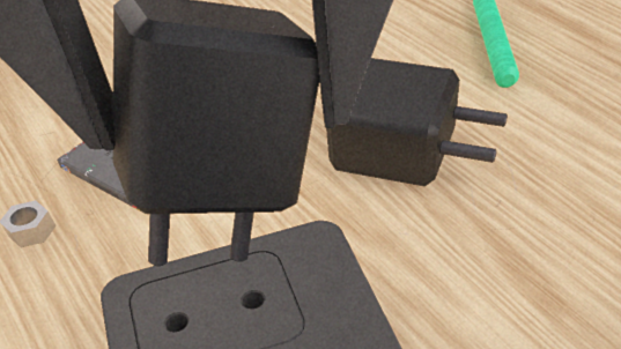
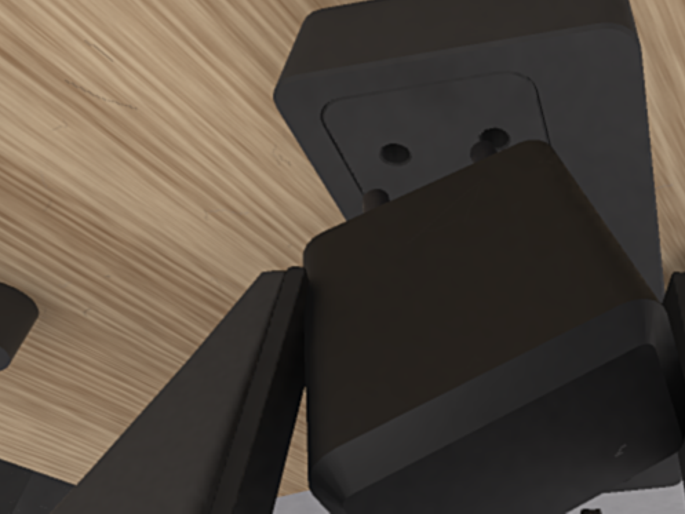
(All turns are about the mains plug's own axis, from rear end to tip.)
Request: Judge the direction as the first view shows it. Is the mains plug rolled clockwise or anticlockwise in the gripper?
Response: Anticlockwise
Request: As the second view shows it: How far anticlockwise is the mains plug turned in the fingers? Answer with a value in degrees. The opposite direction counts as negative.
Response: 20.4
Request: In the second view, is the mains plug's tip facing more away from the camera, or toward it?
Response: Away
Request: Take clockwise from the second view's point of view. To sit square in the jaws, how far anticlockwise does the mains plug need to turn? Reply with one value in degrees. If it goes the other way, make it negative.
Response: -20.4
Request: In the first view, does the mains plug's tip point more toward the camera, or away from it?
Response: Away
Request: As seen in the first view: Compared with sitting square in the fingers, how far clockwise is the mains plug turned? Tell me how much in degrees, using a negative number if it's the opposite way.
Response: -20.4
